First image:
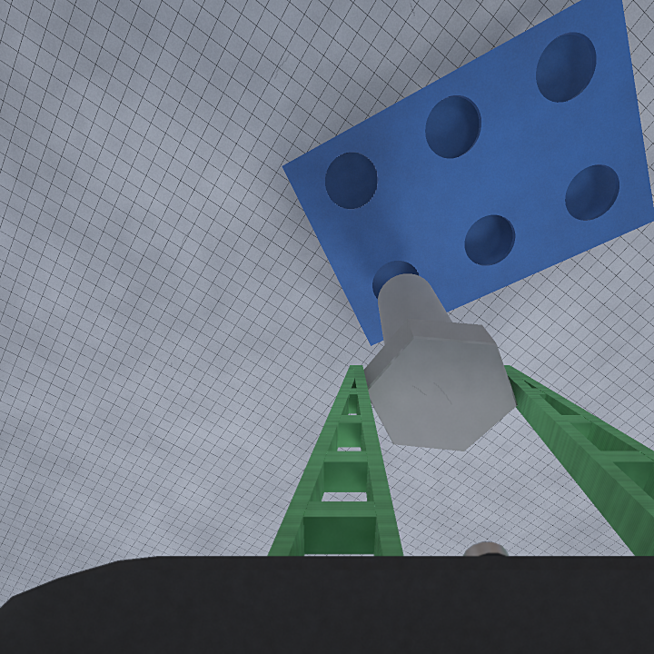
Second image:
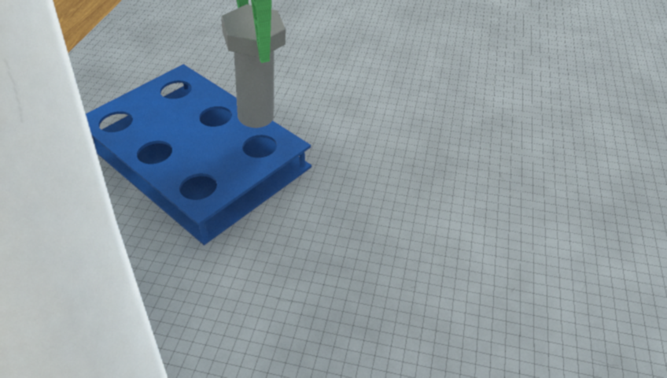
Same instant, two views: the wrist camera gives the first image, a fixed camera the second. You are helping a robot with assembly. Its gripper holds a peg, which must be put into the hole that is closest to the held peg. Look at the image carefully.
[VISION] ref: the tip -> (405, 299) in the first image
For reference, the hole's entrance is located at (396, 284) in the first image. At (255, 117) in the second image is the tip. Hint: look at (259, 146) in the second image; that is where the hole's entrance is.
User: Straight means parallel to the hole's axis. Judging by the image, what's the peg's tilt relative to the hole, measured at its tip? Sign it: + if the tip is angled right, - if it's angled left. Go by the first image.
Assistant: 4°
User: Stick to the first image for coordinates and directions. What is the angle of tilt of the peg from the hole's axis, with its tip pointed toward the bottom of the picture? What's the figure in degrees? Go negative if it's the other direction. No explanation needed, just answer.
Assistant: -3
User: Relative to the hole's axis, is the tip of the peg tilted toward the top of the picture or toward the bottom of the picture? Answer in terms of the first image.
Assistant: up
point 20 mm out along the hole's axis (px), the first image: (403, 293)
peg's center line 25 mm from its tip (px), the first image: (412, 318)
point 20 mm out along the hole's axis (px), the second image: (257, 127)
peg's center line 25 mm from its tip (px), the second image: (255, 92)
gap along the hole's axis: 31.1 mm
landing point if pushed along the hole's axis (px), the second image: (259, 147)
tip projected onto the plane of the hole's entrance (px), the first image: (394, 283)
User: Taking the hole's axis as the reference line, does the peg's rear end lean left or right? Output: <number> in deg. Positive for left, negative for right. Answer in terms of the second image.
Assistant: -4
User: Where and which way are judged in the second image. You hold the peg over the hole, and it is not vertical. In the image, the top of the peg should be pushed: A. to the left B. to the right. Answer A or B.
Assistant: A
